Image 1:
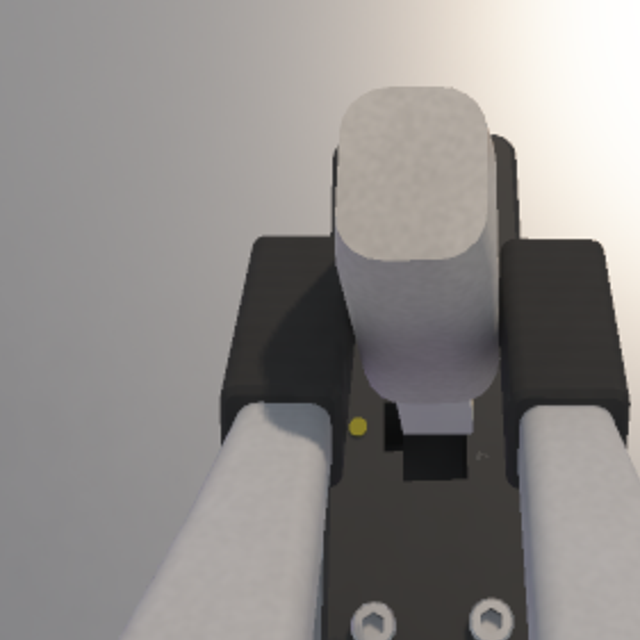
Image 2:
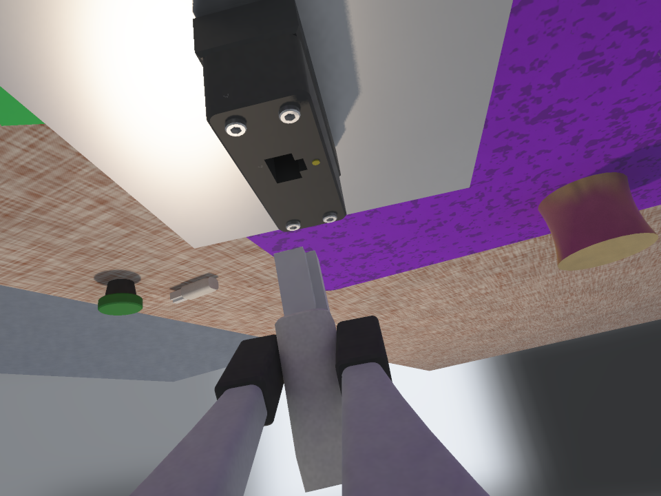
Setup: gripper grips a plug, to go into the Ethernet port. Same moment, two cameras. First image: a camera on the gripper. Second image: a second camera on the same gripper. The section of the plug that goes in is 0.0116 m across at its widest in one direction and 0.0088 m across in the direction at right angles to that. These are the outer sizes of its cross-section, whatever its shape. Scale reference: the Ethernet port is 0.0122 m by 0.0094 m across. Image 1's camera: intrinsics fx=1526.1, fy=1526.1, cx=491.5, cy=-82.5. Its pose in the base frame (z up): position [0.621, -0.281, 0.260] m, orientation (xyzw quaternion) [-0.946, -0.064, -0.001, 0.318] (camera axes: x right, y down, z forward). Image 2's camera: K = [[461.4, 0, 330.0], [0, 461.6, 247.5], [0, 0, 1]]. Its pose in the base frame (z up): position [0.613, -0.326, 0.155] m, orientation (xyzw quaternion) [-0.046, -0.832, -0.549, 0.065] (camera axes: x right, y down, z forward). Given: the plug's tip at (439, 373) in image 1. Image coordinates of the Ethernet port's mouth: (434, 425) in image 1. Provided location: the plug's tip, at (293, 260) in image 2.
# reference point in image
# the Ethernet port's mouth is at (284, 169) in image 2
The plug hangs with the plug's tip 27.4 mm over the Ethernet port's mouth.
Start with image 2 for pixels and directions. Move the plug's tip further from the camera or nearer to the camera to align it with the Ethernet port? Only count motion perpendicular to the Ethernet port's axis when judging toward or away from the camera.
Further
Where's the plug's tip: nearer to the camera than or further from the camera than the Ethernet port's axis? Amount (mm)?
4.1 mm nearer
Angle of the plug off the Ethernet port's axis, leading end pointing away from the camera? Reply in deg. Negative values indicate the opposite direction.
3.7
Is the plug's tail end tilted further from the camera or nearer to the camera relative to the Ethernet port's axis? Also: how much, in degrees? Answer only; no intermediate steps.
3.7° nearer
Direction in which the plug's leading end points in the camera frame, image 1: [0.01, 0.56, 0.83]
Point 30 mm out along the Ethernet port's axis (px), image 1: (438, 322)
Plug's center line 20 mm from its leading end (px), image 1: (429, 301)
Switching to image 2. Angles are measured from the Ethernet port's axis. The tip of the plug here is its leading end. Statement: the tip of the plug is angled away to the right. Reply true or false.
false
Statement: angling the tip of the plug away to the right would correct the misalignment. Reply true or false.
true
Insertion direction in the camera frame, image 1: [-0.04, 0.60, 0.80]
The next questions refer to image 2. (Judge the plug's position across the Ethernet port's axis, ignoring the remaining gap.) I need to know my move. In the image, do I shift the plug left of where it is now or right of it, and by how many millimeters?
Right of it, 0.8 mm
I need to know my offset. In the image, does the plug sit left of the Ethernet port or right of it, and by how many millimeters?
Left of it, 0.8 mm
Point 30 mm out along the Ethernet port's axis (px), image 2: (299, 275)
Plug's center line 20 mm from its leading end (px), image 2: (309, 343)
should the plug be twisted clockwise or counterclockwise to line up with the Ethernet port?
counterclockwise
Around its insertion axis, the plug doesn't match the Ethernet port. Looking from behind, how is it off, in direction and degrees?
Clockwise by 2.0°
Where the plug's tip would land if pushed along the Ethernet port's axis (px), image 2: (279, 160)
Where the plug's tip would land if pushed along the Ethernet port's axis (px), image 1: (435, 462)
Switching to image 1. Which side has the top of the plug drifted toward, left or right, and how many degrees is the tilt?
Left, 3.1°
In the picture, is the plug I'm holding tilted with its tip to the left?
No
